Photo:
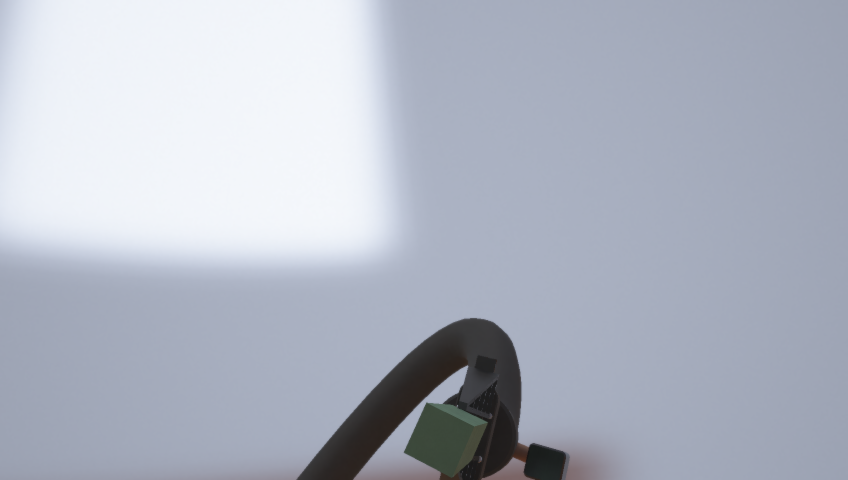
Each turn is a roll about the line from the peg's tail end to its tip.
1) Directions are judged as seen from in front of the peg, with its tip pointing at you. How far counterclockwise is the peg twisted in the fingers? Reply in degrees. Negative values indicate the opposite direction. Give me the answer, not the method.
-10
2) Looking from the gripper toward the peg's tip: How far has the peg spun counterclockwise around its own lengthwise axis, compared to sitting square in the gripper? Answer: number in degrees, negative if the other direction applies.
10
